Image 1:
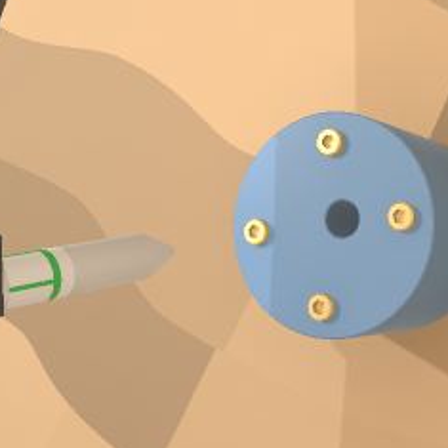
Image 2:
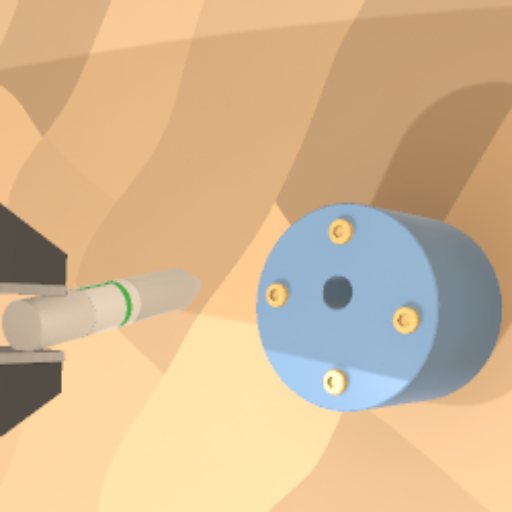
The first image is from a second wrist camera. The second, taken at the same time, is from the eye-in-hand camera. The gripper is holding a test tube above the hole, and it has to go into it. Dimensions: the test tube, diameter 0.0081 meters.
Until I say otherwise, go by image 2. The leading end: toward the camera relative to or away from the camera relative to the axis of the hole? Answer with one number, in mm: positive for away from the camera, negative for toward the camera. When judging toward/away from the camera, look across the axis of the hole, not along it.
-9.4

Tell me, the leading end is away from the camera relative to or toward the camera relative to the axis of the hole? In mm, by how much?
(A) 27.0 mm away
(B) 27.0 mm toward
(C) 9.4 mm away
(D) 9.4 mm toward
D

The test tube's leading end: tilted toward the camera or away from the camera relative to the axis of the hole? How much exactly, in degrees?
away, 9 degrees

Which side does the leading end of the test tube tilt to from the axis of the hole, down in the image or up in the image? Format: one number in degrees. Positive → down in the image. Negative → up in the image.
-9

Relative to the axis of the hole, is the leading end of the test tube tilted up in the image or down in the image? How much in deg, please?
up, 9 degrees

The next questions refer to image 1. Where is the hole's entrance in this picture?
[341, 219]

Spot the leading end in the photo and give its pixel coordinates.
[170, 250]

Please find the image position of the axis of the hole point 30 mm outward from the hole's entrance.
[278, 211]

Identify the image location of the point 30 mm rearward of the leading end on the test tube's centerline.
[34, 276]

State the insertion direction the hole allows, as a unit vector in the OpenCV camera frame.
[0.65, 0.03, 0.76]

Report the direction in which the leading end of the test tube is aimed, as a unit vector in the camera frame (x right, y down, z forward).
[0.75, -0.14, 0.65]

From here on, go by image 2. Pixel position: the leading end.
[197, 283]

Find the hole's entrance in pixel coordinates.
[336, 292]

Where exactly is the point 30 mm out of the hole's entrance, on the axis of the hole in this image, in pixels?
[271, 288]

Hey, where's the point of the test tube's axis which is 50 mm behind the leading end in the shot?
[24, 326]

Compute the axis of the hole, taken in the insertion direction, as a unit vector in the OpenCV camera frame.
[0.65, 0.03, 0.76]

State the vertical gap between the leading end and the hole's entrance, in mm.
68.6 mm

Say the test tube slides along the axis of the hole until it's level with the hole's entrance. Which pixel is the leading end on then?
[368, 293]

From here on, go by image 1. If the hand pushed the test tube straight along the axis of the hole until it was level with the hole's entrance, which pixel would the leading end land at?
[344, 258]

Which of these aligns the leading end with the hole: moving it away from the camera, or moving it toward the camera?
away

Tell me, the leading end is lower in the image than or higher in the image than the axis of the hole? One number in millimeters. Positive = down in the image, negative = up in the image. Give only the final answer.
9.3

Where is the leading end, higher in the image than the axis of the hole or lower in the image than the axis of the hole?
lower
